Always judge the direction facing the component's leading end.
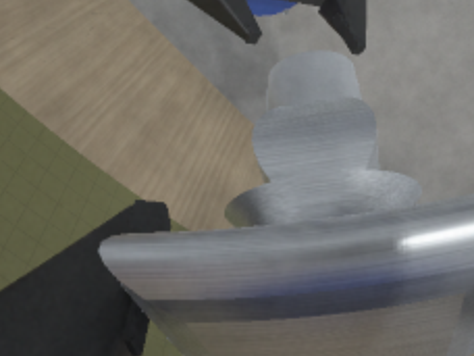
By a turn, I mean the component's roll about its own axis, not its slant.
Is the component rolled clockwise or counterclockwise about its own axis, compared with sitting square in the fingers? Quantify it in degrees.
13° clockwise
